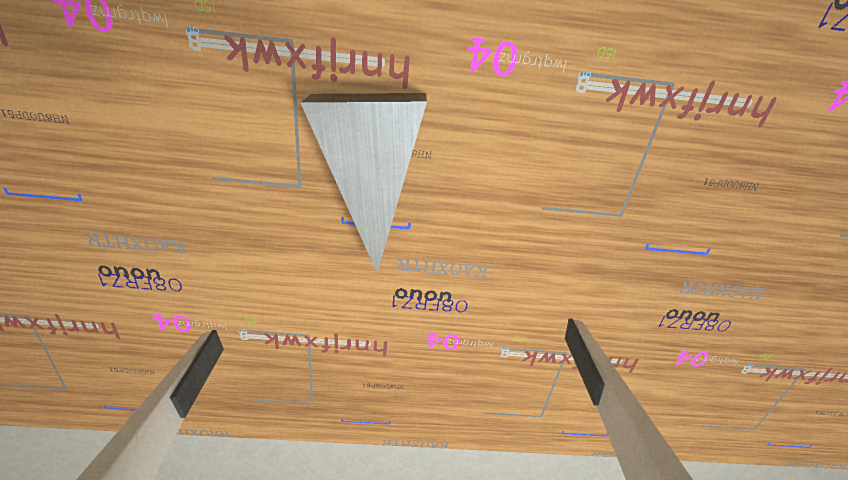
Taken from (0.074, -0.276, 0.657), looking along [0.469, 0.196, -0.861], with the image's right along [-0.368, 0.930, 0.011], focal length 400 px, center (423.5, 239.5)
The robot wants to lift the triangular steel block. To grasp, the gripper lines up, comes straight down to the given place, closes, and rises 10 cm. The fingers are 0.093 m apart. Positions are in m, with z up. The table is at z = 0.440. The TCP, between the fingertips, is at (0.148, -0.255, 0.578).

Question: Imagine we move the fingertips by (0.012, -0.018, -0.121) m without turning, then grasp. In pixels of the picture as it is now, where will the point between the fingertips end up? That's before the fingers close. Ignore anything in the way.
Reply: (367, 179)

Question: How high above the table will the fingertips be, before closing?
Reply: 0.016 m

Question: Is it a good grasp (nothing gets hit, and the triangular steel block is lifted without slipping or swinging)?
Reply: Yes

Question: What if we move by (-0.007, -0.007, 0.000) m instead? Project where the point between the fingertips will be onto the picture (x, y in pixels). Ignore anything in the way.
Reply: (375, 307)

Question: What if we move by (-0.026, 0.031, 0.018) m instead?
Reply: (561, 347)

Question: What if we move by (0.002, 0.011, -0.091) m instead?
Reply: (423, 204)

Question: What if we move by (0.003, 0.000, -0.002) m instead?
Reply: (389, 337)

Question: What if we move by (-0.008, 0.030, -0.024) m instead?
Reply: (493, 287)

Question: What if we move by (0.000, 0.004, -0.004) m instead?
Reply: (405, 326)

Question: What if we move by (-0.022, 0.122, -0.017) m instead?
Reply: (756, 349)

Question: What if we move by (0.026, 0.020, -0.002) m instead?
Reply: (427, 403)
